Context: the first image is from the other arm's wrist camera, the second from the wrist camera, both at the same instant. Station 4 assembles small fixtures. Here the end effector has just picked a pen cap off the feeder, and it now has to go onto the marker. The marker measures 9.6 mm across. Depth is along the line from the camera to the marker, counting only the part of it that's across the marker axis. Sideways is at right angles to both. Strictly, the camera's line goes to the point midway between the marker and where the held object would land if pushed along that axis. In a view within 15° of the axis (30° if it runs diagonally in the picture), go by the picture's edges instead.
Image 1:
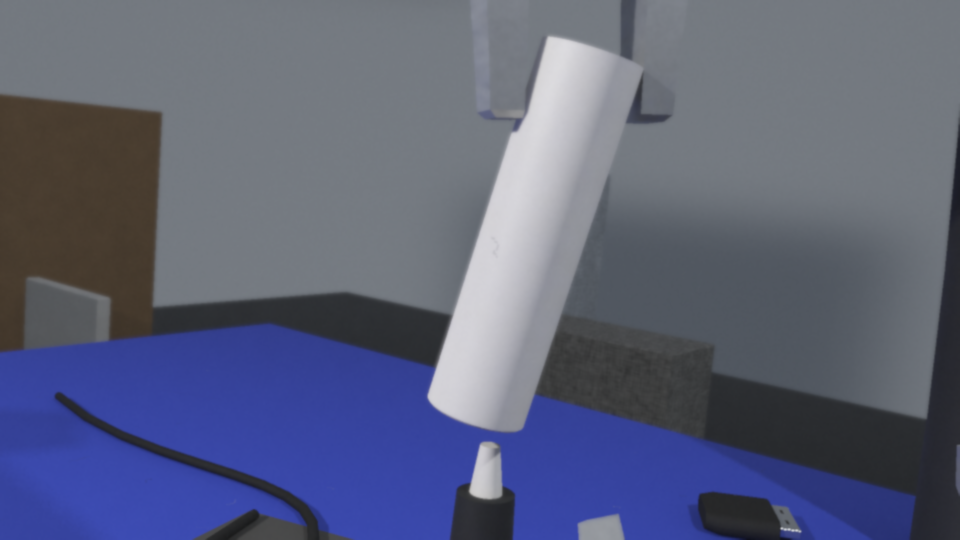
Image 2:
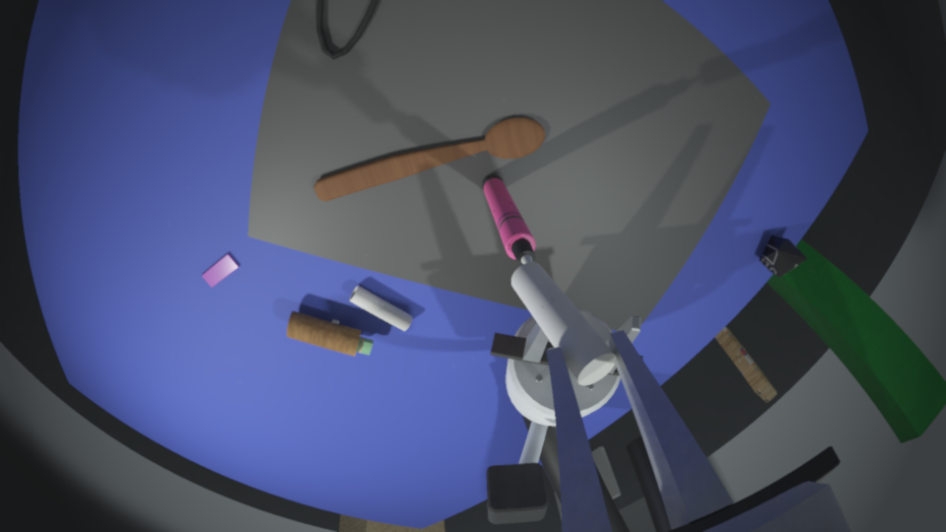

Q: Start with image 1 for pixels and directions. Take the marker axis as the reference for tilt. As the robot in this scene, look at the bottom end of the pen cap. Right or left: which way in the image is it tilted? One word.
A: left

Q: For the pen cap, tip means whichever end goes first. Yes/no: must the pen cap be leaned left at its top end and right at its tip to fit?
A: yes

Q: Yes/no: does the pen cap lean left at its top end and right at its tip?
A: no

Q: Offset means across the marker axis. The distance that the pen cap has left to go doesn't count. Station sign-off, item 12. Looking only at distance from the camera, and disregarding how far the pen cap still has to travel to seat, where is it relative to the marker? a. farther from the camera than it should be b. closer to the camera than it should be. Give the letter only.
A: b

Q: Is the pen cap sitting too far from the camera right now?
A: No

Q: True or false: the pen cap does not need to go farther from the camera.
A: False

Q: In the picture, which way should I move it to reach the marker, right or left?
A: right

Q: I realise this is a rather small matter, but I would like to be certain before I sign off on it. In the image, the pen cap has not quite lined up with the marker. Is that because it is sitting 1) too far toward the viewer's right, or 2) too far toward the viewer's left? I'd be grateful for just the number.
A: 2
